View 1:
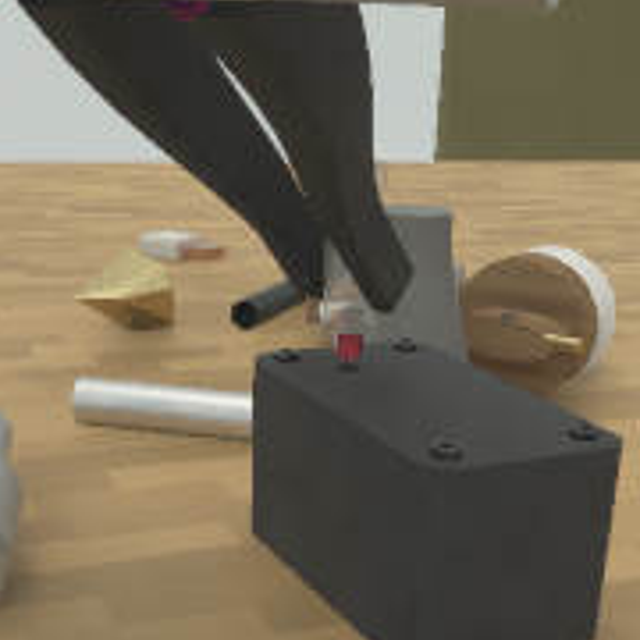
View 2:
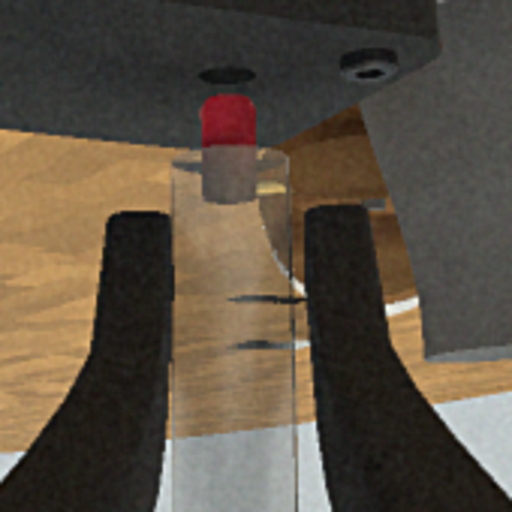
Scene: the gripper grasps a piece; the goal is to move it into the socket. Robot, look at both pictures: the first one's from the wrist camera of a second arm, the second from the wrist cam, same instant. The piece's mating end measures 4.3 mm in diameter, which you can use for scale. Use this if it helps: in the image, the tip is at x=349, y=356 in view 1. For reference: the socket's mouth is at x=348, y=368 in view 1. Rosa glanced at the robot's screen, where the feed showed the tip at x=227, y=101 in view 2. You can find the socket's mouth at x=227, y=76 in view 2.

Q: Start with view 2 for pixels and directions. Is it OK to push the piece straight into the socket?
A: Yes. It's lined up and straight, so guide it straight in.
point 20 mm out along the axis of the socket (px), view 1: x=353, y=249
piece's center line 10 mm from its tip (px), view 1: x=351, y=297
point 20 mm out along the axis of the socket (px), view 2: x=233, y=326
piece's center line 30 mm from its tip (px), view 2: x=235, y=485
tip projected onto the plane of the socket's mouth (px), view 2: x=227, y=76
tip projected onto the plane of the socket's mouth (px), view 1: x=348, y=368

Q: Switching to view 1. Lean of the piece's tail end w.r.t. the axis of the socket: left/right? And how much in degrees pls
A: 0 degrees
